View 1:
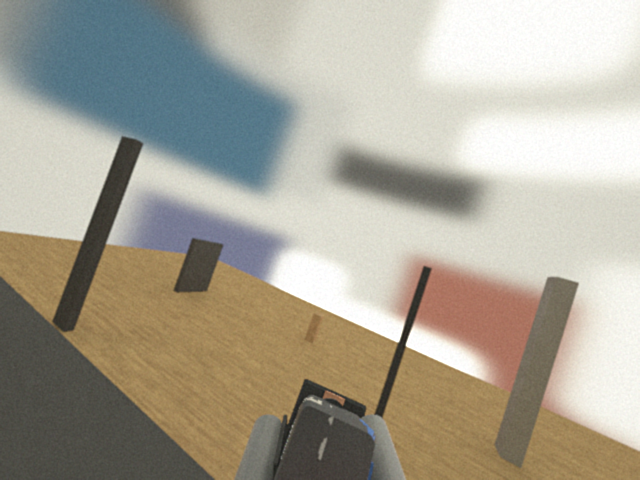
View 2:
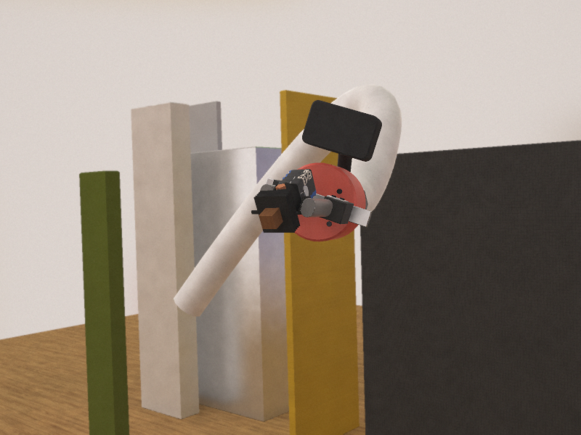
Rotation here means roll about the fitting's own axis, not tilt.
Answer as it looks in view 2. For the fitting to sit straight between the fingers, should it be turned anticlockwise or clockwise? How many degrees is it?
Clockwise, 21°
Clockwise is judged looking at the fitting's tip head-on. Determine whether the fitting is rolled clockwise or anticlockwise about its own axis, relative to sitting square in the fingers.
Anticlockwise
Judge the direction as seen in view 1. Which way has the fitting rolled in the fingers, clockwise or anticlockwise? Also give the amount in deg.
Clockwise, 21°
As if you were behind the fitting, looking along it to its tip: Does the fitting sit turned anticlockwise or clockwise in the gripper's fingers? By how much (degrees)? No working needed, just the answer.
Clockwise, 21°
